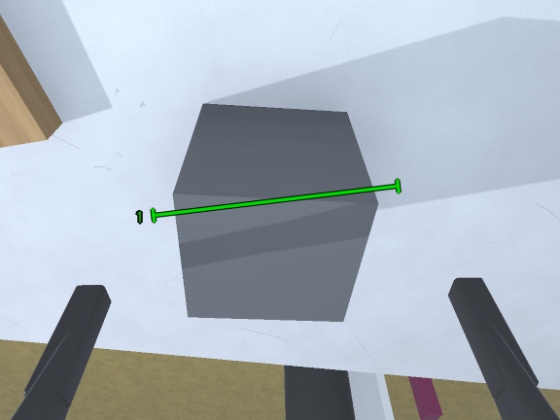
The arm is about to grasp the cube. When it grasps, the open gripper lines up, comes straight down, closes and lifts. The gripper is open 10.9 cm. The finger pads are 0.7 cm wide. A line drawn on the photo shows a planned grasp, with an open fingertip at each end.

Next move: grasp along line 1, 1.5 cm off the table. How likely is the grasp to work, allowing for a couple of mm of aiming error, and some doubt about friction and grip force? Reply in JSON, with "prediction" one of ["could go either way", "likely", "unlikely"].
{"prediction": "likely"}
